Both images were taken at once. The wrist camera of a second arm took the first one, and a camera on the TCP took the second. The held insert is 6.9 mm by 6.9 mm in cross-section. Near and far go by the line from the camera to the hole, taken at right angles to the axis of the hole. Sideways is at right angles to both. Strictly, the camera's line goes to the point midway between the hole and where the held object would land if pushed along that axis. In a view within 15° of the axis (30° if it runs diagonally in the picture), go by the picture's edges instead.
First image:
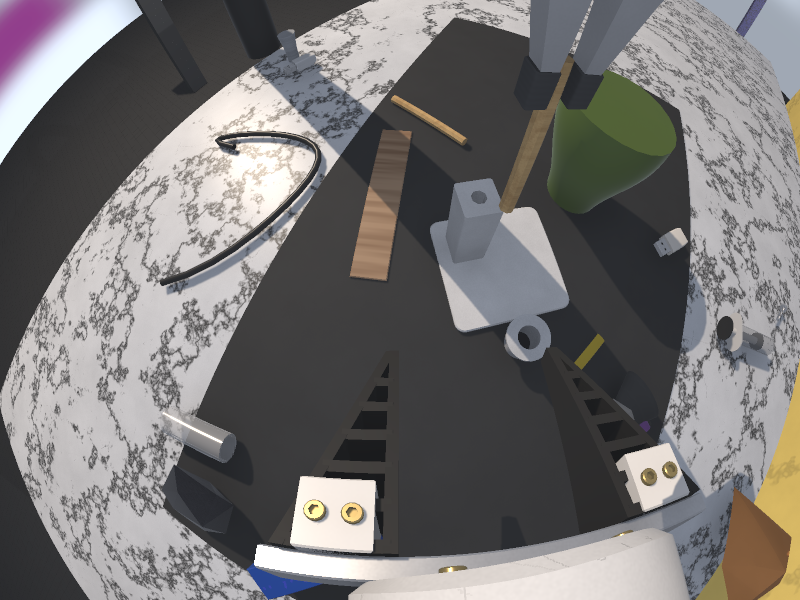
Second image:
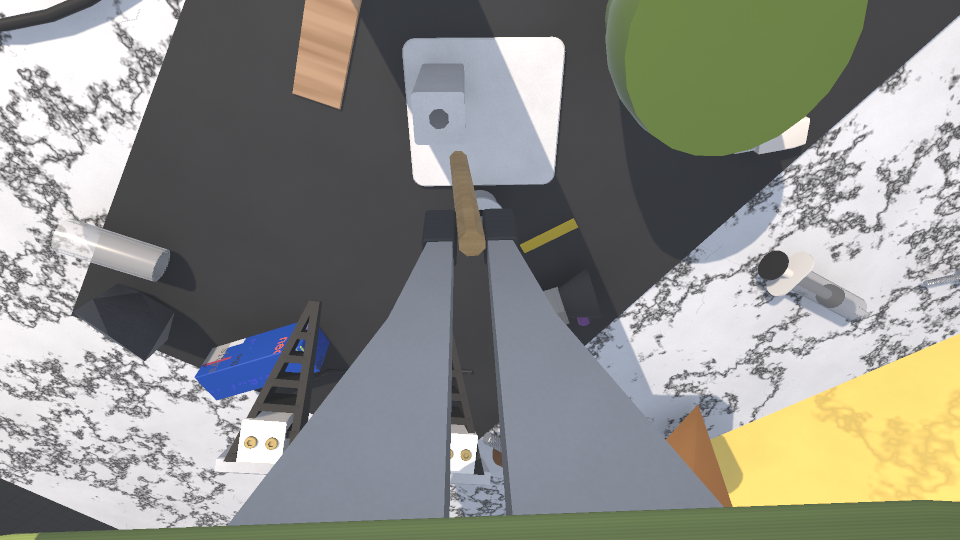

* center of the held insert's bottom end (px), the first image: (506, 207)
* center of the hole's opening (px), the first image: (479, 197)
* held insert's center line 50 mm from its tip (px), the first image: (538, 125)
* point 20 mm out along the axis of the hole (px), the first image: (485, 173)
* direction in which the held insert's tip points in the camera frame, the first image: [0.01, 0.37, 0.93]
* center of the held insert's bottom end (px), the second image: (458, 159)
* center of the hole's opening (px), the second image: (438, 119)
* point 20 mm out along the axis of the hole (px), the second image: (436, 134)
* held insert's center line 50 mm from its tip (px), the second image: (465, 204)
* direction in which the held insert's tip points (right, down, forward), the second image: [-0.08, -0.48, 0.87]
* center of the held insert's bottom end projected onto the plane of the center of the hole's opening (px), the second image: (458, 151)
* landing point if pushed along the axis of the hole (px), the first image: (501, 217)
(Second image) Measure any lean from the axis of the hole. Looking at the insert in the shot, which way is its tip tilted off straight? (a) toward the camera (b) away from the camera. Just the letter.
b
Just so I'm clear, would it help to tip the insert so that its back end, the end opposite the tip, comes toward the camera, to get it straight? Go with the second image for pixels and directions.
No
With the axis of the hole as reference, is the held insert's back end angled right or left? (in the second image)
right
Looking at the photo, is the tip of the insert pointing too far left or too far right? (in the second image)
It's pointing too far left.
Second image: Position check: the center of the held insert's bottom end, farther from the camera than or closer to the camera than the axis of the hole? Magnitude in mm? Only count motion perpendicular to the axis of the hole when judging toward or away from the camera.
farther, 12.6 mm
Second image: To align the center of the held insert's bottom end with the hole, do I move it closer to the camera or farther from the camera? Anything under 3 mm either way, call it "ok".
closer
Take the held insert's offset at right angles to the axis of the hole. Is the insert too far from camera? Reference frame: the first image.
No
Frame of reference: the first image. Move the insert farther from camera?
Yes
